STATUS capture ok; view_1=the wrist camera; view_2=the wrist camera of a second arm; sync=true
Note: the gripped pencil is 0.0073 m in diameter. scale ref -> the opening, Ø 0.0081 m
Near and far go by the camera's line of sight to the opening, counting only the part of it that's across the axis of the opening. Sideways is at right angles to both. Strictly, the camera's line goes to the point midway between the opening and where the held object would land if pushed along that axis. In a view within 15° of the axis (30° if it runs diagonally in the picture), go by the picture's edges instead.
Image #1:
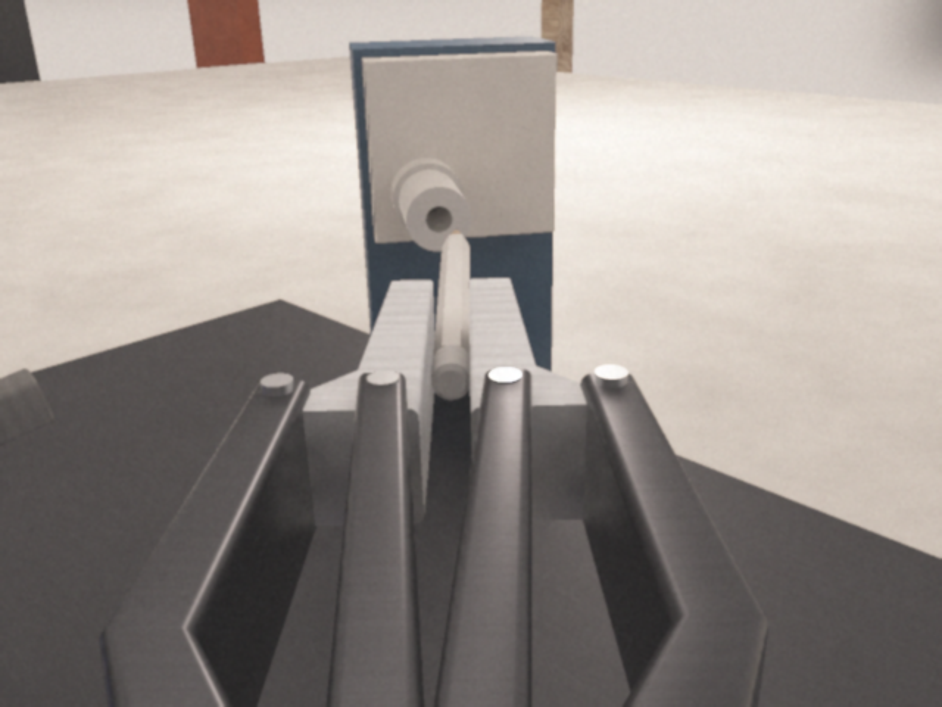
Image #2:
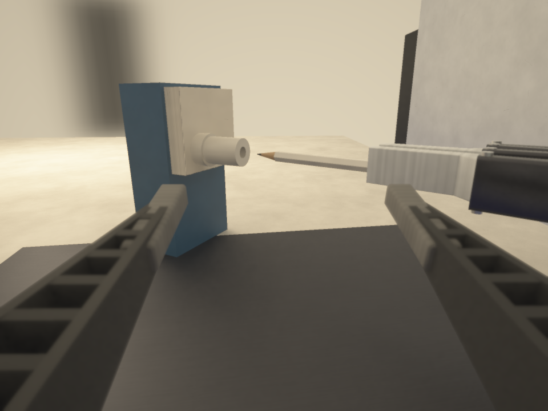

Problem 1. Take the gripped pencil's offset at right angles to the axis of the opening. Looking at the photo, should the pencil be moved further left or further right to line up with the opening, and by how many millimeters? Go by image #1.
Further left, 3.0 mm

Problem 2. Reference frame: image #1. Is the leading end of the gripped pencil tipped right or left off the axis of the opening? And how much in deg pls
right, 8 degrees

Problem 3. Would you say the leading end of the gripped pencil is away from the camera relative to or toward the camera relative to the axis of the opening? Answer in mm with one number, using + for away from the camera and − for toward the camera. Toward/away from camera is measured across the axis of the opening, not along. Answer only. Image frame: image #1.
2.6

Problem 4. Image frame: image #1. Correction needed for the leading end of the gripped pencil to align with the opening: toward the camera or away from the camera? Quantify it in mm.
toward, 2.6 mm
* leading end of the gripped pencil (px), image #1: (456, 229)
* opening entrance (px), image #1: (439, 219)
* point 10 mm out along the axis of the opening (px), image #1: (443, 227)
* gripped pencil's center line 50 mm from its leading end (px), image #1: (454, 284)
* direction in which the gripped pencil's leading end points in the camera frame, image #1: [-0.01, -0.39, 0.92]
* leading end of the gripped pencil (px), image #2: (257, 154)
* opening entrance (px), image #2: (242, 152)
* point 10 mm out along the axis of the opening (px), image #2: (255, 153)
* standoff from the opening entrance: 9.2 mm
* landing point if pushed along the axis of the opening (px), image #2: (245, 153)
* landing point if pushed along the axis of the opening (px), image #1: (452, 222)
